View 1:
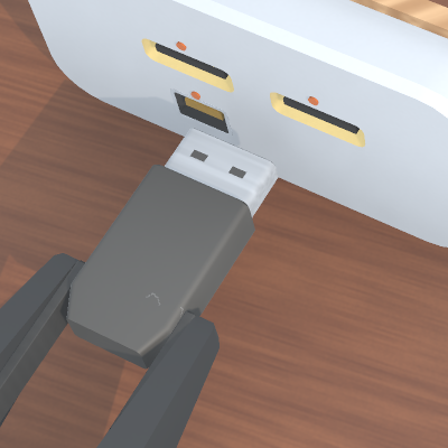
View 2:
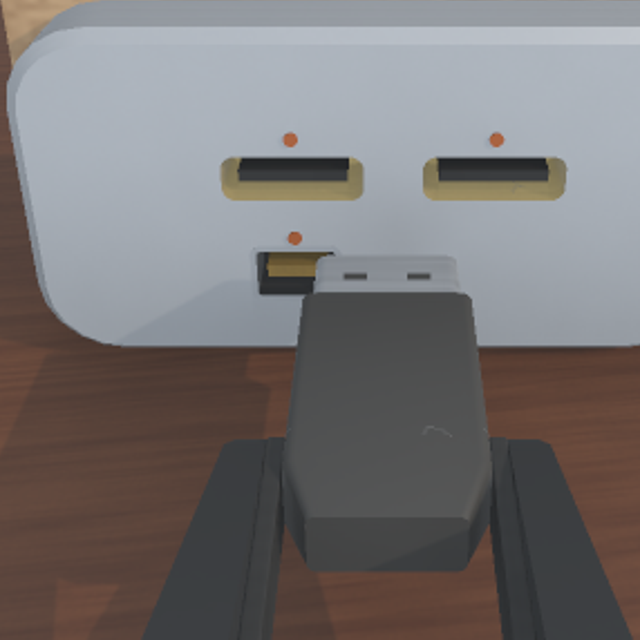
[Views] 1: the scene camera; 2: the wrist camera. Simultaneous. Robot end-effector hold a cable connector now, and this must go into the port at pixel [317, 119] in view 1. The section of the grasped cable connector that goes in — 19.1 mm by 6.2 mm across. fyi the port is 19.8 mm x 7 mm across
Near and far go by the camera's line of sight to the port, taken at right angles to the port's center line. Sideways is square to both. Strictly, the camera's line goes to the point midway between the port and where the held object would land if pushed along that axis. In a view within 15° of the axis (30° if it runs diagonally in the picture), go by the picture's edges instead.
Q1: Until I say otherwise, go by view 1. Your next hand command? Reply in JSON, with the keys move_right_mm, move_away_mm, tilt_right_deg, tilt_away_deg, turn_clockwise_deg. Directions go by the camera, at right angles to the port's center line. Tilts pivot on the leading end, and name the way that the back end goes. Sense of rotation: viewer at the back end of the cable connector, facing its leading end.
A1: {"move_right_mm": 9.5, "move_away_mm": -15.4, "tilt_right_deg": 0, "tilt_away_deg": 0, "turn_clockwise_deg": 0}
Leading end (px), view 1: x=234, y=152
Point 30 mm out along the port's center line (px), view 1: x=234, y=248
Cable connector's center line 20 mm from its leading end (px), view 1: x=179, y=235
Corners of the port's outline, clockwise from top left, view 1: x=268, y=89, x=363, y=128, x=366, y=149, x=273, y=110
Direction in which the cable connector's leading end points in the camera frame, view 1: [0.46, -0.79, 0.40]
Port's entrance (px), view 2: x=494, y=179
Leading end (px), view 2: x=387, y=273
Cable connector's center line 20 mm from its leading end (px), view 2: x=387, y=372
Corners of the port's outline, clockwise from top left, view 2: x=423, y=157, x=567, y=157, x=564, y=200, x=422, y=200
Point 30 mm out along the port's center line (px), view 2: x=520, y=312
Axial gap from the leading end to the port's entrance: 7.8 mm
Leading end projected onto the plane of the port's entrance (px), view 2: x=387, y=241
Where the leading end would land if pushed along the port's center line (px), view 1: x=255, y=121
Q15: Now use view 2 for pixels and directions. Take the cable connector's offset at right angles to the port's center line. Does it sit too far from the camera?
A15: Yes.
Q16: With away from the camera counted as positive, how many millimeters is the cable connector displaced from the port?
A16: 8.8 mm
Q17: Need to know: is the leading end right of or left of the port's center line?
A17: Left
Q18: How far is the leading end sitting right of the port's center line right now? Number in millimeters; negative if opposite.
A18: -15.8
